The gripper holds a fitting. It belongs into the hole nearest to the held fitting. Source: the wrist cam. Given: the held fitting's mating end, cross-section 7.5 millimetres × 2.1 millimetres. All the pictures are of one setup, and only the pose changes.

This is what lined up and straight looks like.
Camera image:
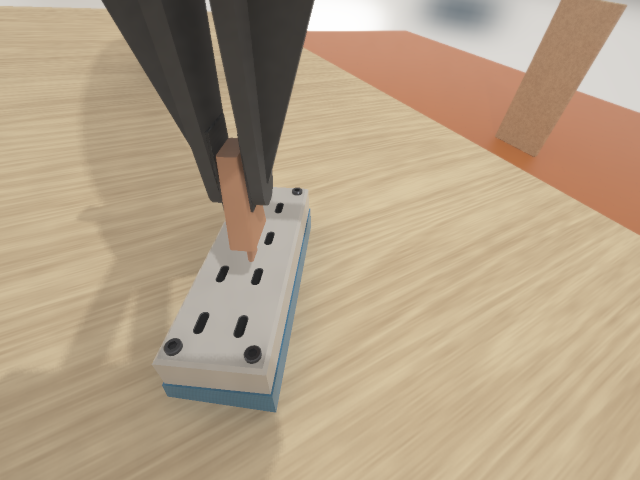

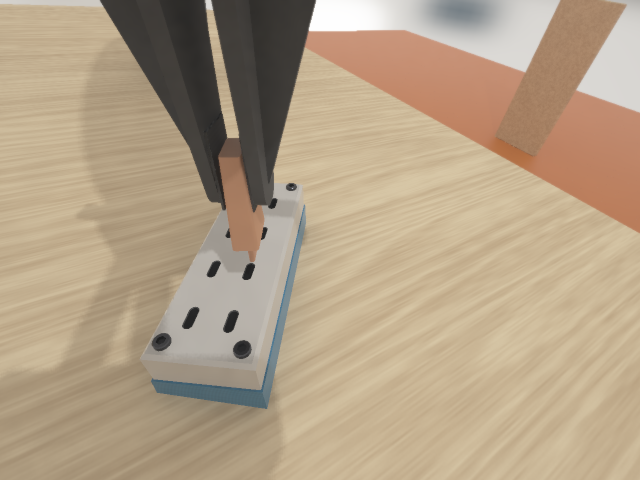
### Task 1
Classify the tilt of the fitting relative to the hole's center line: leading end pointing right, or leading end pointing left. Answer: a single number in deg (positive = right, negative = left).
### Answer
0
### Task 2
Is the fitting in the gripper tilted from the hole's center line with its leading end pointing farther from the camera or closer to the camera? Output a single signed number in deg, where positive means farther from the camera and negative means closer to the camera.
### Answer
0
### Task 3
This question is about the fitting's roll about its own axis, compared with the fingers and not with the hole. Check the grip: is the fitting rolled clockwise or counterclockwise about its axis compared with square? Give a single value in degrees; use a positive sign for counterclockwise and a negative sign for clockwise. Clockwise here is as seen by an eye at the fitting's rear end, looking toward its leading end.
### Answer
6
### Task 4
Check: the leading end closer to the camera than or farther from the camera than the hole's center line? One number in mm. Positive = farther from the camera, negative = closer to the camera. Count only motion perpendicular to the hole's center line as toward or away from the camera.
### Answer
-1.2
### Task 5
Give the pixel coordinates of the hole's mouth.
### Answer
(248, 271)
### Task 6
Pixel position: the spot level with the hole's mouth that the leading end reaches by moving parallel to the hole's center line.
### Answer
(256, 271)
